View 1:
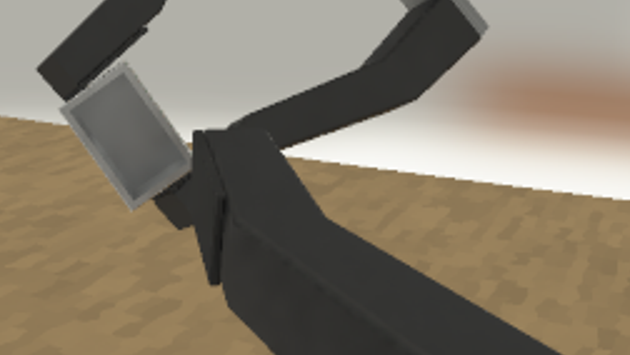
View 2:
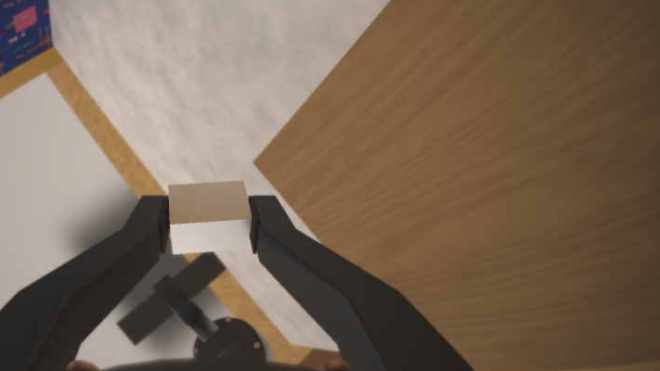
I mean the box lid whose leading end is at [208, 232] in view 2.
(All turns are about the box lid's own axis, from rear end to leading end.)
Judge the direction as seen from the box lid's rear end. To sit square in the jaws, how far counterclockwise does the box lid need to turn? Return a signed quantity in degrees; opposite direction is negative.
-6
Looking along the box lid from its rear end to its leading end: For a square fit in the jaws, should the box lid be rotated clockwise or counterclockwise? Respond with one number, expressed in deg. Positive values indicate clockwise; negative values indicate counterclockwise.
6
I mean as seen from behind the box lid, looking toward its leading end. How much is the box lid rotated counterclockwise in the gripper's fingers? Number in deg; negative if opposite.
6
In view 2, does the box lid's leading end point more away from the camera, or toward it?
Away
